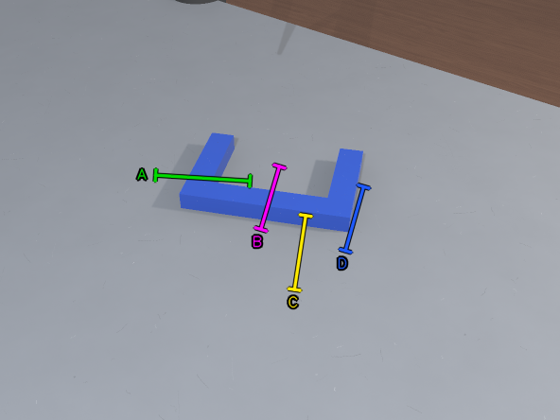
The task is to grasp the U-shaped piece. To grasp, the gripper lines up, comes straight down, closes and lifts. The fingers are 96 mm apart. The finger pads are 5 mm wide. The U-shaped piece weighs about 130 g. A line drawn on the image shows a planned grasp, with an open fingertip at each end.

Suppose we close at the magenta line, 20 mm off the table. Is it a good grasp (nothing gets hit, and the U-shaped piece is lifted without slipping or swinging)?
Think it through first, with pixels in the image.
Open fingertips: (260, 229) and (279, 166)
Way in: clear.
Between the pads: nothing. They close 3 mm short of it.
Answer: No
